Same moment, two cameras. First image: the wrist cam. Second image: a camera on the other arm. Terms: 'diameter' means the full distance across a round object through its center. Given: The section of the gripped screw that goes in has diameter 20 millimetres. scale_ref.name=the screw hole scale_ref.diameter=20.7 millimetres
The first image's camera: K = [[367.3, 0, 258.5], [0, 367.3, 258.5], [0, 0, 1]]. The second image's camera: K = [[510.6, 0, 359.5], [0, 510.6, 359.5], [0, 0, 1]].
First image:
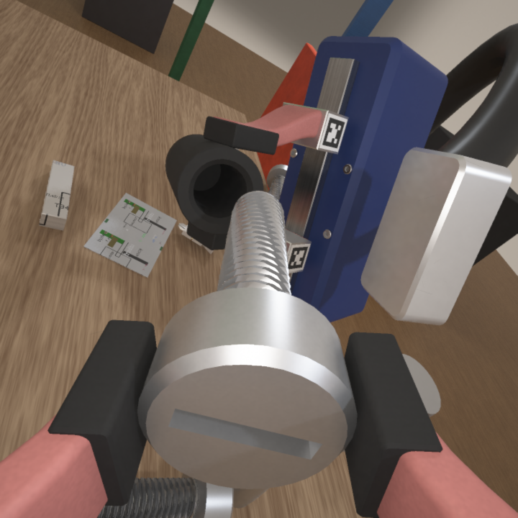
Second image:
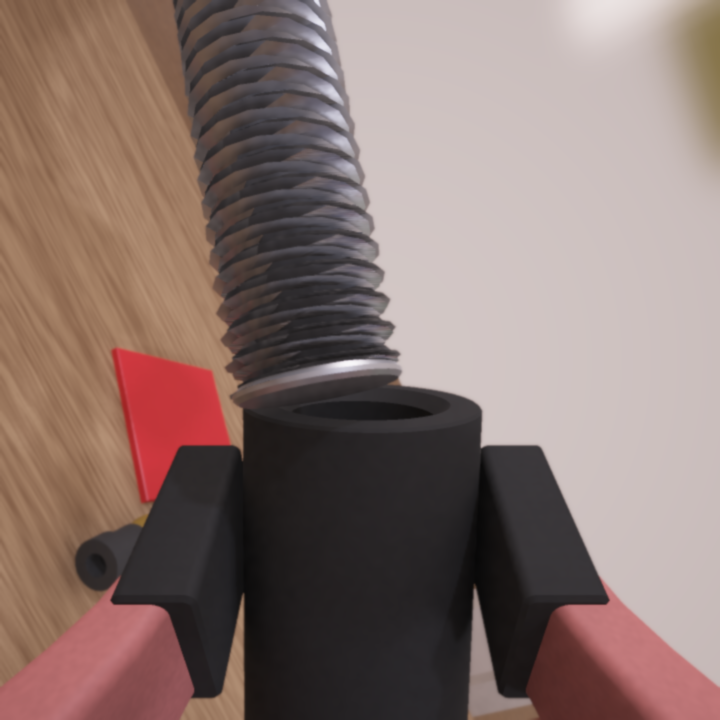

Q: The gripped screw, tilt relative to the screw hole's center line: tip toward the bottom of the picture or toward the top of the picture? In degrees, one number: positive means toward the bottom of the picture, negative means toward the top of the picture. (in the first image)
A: -8

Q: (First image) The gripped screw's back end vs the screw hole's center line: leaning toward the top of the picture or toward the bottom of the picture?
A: Down

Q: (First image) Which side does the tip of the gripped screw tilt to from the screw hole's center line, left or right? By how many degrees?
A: 18 degrees right

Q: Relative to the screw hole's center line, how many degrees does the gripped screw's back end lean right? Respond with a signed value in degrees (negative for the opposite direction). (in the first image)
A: -18

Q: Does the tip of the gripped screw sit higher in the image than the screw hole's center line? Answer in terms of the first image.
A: No
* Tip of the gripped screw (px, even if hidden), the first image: (258, 213)
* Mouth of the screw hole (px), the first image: (221, 192)
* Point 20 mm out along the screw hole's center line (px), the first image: (234, 205)
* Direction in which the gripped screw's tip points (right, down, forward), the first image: [0.02, -0.51, 0.86]
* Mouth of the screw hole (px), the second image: (362, 400)
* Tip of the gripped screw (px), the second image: (320, 392)
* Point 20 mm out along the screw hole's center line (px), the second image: (365, 258)
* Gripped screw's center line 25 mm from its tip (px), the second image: (284, 190)
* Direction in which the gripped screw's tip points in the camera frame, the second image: [0.19, 0.97, -0.16]
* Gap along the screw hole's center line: 3.6 mm
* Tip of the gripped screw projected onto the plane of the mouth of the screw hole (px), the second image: (319, 424)
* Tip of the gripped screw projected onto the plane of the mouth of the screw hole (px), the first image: (255, 211)

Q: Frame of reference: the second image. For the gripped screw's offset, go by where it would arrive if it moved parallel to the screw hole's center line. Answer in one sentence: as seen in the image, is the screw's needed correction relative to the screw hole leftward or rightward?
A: Its needed correction is rightward.

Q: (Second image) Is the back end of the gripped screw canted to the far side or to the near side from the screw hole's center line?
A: Far side
